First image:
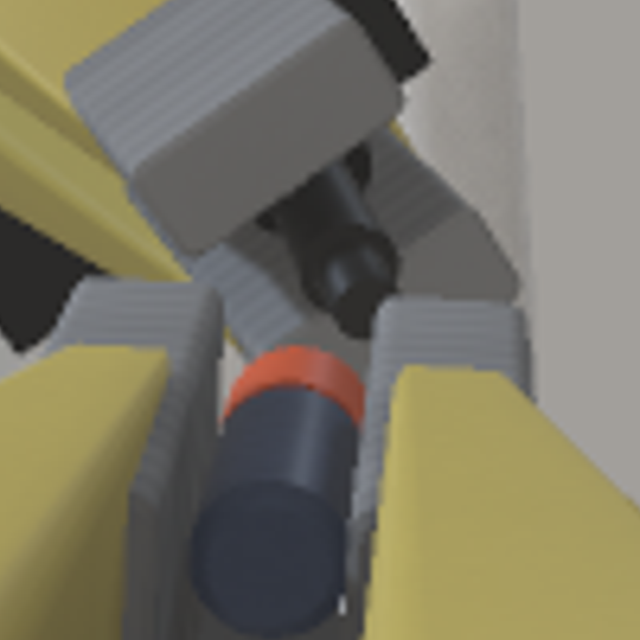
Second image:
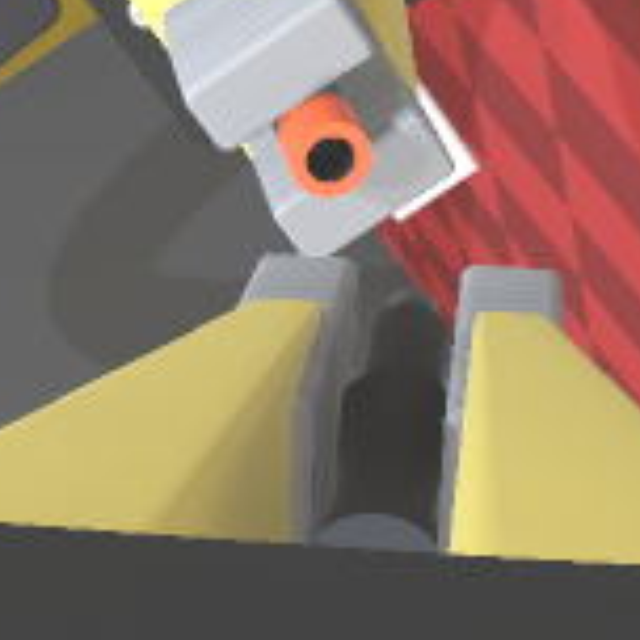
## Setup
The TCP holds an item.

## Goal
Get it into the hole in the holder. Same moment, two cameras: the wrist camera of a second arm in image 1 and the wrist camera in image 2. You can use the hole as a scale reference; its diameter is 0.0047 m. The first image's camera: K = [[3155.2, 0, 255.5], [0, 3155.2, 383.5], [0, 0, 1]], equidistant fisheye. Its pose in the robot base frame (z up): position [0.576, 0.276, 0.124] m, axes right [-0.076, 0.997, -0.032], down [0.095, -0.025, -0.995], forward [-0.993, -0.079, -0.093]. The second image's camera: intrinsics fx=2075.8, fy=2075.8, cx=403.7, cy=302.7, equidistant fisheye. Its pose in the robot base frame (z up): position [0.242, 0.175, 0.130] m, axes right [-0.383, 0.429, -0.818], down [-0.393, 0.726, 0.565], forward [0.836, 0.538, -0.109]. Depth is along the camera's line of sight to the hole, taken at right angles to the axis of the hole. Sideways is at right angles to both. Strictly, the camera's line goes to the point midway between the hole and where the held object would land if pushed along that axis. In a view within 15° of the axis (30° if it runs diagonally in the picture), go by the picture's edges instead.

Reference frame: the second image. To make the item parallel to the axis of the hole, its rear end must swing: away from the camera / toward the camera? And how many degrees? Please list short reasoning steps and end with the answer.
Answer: Leading end at (413, 310)
30 mm back along its center line: (388, 480)
If it were straight, that would be at (510, 518)
The difference has a component of 72.3 px toward the camera
At about 11.12 px/mm, that's 72.3 / 11.12 = 6.5 mm
Its rear end leans asin(6.5 / 30) = 13° that way, so its leading end points away from the camera
Final answer: Away, 13°
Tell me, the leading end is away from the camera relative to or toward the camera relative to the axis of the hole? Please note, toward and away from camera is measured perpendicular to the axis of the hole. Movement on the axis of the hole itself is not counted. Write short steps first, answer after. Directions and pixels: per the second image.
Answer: The second image: leading end at (413, 310), hole at (331, 159)
The first image: leading end at (368, 310), hole at (298, 417)
Let g be the gap along the axis, d the offset away from the second image's camera, and s the offset to the right in the second image
s ≈ 1.0 mm
In the second image it looks 14.2 mm out along the axis: 0.47 g + 0.88 d = 14.2
In the first image it looks 2.9 mm across the axis (right is positive): 0.95 d + 0.31 s = 2.9
Solving: g = 25.1 mm, d = 2.7 mm
Final answer: Away
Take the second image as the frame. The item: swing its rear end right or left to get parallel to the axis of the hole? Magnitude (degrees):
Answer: Right, 13°
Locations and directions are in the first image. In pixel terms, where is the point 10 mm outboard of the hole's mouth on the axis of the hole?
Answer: (308, 366)
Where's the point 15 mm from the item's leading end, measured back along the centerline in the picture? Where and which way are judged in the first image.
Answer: (320, 210)
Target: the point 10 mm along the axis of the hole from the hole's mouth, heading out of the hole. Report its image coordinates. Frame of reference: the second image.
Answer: (353, 208)
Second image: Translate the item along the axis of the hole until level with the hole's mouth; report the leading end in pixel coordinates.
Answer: (351, 178)
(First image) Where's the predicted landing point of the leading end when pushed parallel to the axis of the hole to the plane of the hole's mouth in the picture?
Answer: (352, 429)
